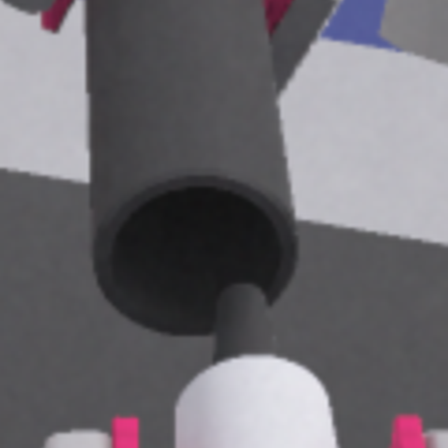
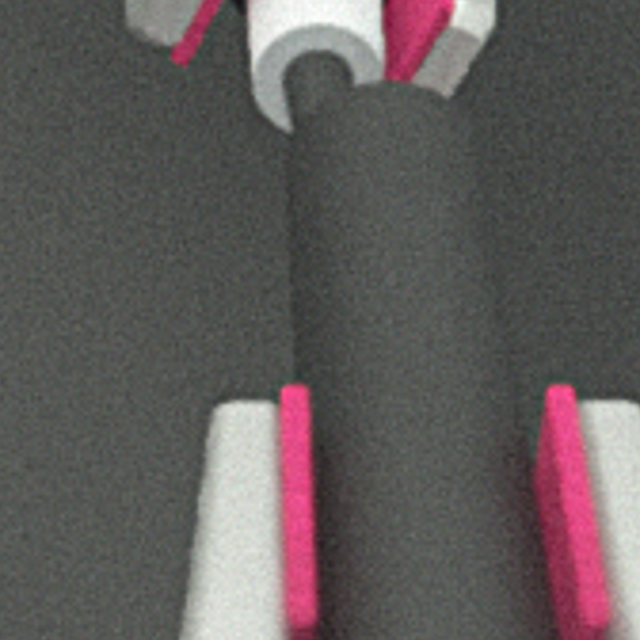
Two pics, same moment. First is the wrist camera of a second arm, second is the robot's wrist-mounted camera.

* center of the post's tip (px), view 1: [241, 303]
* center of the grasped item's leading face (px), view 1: [195, 258]
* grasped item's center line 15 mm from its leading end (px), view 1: [182, 113]
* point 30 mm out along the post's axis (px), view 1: [215, 33]
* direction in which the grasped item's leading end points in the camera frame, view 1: [0.00, 0.71, -0.70]
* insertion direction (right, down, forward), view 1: [-0.01, 0.71, -0.71]
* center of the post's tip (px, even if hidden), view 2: [322, 172]
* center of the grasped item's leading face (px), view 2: [382, 163]
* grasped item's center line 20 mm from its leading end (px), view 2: [405, 377]
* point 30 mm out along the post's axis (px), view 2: [339, 511]
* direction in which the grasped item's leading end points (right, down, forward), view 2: [0.01, -0.73, 0.69]
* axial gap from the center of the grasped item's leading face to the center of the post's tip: 0.8 mm
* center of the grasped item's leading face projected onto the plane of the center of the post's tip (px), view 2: [381, 155]
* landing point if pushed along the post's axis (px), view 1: [196, 266]

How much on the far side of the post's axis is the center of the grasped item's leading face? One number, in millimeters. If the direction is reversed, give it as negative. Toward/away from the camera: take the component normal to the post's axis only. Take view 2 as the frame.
-0.8

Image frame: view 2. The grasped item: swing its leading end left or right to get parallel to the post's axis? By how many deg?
right, 1°

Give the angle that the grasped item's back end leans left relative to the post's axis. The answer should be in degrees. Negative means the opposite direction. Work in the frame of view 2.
-1

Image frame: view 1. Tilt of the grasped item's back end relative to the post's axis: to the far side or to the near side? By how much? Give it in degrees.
0°

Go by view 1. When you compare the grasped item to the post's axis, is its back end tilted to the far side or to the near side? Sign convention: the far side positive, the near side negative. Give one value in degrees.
0
